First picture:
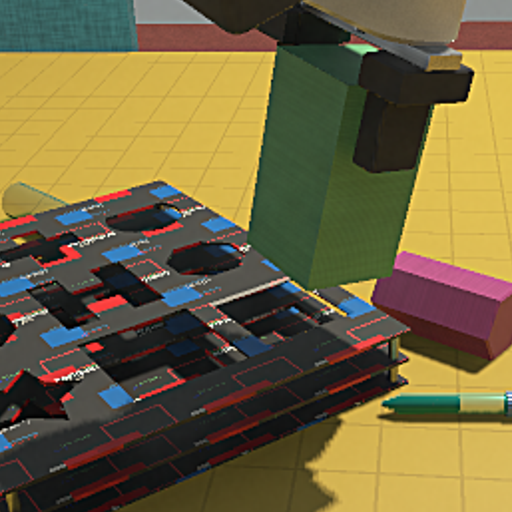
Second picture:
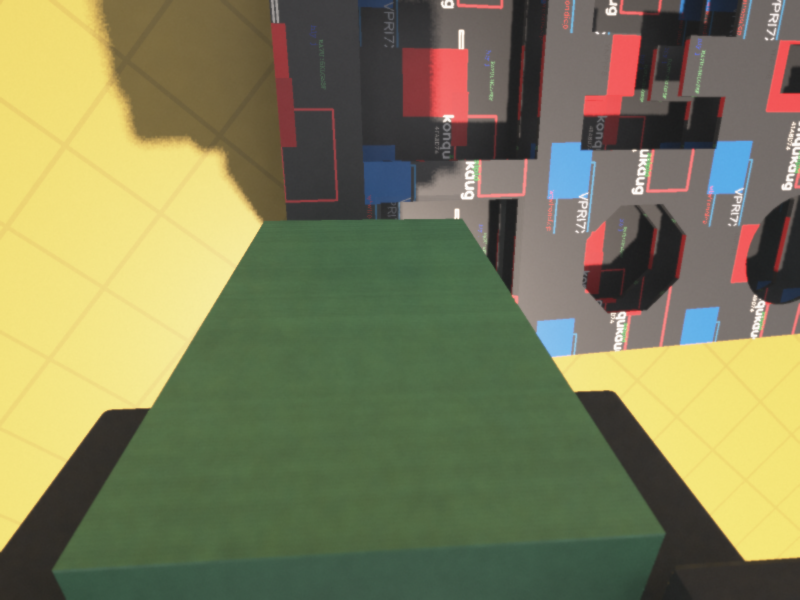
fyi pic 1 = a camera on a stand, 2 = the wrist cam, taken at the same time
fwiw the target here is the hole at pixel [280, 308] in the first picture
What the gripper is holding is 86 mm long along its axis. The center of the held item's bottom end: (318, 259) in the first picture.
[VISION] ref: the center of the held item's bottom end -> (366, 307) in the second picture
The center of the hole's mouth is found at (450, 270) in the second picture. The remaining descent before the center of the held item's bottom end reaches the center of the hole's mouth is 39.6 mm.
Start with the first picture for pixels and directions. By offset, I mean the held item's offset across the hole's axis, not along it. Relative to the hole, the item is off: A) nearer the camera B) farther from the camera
A
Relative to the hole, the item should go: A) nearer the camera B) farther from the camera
B
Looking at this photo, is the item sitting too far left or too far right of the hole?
It's sitting too far right.
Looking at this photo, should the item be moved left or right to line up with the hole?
It should be moved left.
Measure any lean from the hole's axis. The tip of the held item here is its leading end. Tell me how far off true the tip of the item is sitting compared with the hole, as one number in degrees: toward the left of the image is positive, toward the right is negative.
11°
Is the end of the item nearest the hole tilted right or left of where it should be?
left
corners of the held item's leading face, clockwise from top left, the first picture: (246, 243), (328, 231), (391, 276), (306, 292)
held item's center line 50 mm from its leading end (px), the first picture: (340, 150)
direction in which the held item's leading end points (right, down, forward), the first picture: [-0.16, 0.81, 0.57]
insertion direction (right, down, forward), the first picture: [0.04, 0.82, 0.57]
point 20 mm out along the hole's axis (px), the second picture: (468, 285)
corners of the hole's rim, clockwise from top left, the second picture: (381, 203), (519, 198), (511, 329), (384, 339)
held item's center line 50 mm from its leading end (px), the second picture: (370, 446)
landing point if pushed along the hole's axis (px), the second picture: (352, 271)
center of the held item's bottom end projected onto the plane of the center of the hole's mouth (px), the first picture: (319, 337)
